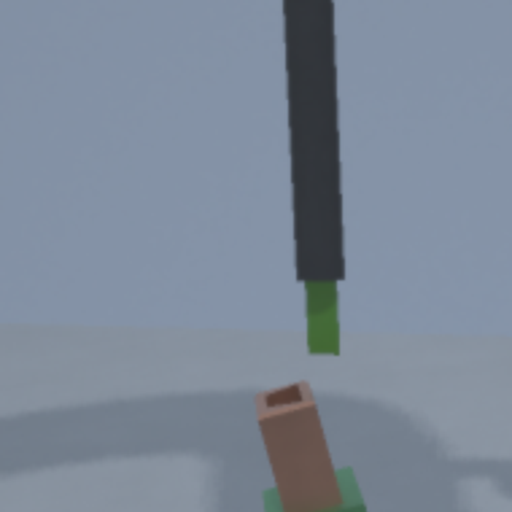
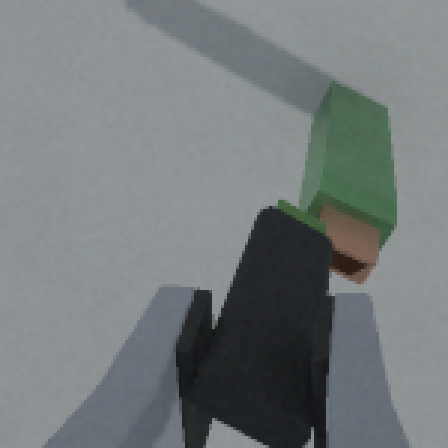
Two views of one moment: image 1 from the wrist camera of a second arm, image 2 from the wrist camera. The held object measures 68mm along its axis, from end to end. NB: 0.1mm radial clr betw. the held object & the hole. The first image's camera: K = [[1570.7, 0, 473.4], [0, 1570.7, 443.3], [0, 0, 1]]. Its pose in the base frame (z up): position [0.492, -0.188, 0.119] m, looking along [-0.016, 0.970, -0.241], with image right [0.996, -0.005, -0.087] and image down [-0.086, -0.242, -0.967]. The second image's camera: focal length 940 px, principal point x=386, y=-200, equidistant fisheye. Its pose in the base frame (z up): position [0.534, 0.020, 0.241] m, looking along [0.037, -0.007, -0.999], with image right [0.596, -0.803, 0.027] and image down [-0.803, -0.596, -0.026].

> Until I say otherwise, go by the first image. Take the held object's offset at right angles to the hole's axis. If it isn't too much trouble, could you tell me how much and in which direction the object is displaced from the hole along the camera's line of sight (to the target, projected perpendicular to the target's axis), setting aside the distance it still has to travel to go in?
10.8 mm away from the camera
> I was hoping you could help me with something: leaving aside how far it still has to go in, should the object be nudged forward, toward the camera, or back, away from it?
forward
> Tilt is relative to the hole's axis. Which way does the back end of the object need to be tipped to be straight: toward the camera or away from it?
The back end needs to be tipped toward the camera.
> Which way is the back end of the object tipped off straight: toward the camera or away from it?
The back end is tipped away from the camera.
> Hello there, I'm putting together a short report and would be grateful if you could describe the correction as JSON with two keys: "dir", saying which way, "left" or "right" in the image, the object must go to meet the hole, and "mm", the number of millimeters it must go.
{"dir": "left", "mm": 5.7}
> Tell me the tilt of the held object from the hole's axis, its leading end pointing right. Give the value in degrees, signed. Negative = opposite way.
-13
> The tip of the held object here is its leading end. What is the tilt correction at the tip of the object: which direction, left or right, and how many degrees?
Right, 13°
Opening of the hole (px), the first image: x=283, y=396
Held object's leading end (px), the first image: x=324, y=350
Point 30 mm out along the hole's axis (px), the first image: x=204, y=119
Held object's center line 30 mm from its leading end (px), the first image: x=311, y=80
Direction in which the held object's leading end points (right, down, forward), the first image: [0.03, 0.98, 0.18]
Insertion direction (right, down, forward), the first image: [0.24, 0.94, 0.26]
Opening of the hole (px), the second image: x=339, y=261
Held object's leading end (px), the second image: x=297, y=218
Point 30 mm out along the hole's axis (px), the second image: x=322, y=367
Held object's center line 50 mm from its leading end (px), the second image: x=267, y=344
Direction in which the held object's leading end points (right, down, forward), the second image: [-0.01, 0.11, 0.99]
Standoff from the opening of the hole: 1.7 mm
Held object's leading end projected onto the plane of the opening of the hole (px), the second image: x=299, y=213
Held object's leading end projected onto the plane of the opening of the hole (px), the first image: x=327, y=364
